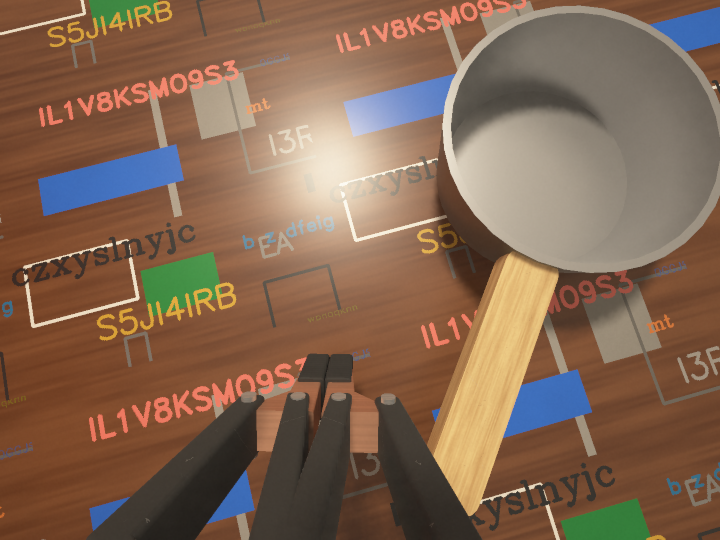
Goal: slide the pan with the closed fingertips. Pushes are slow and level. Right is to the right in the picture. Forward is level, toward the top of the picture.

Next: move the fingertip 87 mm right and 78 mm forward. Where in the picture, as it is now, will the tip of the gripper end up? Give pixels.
(527, 191)

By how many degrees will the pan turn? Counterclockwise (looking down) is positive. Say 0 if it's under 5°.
0
